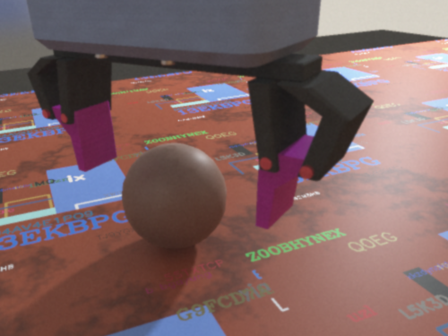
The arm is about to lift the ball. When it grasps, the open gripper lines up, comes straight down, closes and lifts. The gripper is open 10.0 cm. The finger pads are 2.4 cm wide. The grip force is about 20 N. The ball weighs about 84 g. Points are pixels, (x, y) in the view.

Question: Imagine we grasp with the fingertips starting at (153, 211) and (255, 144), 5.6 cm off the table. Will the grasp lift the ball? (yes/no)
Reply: no
